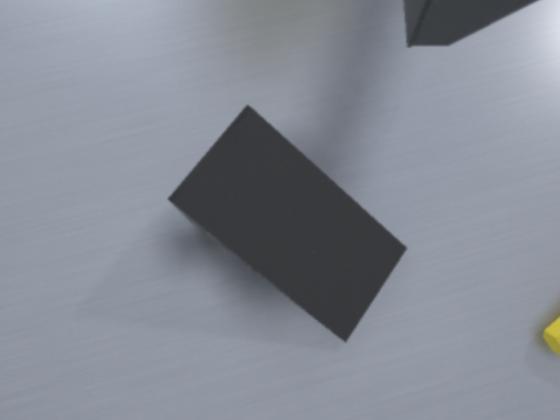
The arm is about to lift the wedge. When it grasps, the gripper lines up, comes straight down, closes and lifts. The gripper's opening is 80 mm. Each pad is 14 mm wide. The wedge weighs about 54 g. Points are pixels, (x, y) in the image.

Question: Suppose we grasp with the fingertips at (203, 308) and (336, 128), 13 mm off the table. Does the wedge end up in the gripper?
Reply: Yes.
